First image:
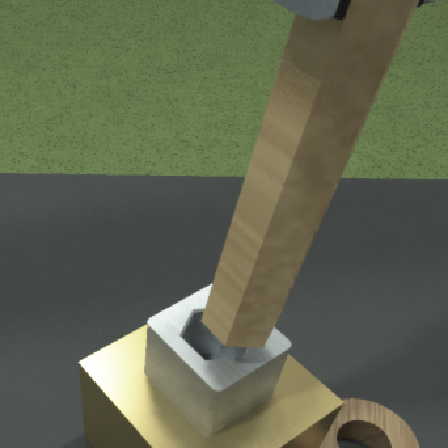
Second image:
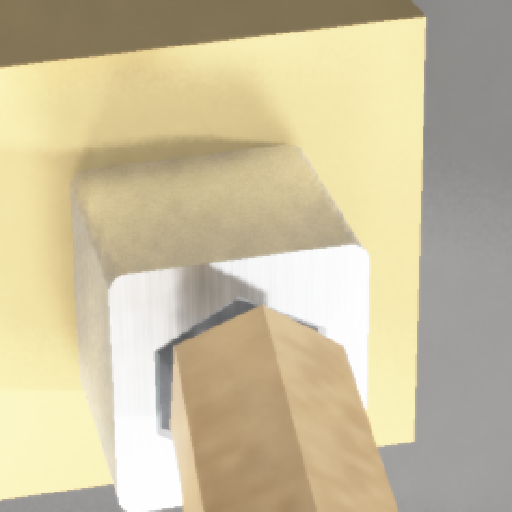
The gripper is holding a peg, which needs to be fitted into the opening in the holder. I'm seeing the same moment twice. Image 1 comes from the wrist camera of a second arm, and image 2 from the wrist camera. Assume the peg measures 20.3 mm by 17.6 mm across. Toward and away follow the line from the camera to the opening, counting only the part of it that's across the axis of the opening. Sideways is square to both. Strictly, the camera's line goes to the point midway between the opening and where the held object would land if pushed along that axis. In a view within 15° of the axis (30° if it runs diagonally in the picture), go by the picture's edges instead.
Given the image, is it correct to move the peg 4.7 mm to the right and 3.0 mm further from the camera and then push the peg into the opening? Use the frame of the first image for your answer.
Not yet. That move goes the wrong way. Tilt the peg's rear end 5 degrees to the left and 6 degrees nearer to the camera, pivoting on its leading end. Twist it 4 degrees anticlockwise, as seen from its rear end. Shift the peg 4.7 mm to the left and 3.0 mm further from the camera. Then slide it straight in.
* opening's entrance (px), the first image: [218, 332]
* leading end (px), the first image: [238, 322]
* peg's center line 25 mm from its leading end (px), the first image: [266, 247]
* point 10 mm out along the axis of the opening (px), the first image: [223, 308]
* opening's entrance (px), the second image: [241, 381]
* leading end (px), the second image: [256, 387]
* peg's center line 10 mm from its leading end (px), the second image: [270, 445]
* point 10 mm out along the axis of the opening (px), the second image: [265, 436]
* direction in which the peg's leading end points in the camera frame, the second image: [0.00, -0.40, 0.92]
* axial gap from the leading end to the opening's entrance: 8.9 mm
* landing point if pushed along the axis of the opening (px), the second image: [235, 340]
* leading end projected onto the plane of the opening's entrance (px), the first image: [233, 344]
